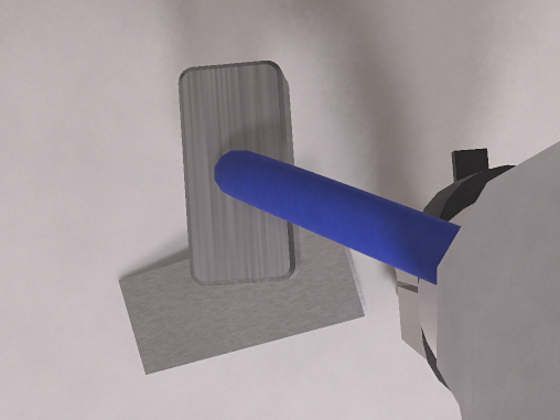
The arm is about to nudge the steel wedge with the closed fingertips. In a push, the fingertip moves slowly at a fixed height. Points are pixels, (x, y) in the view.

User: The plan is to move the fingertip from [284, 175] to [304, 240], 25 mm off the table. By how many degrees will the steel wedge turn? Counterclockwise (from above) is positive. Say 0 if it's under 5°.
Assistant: -15
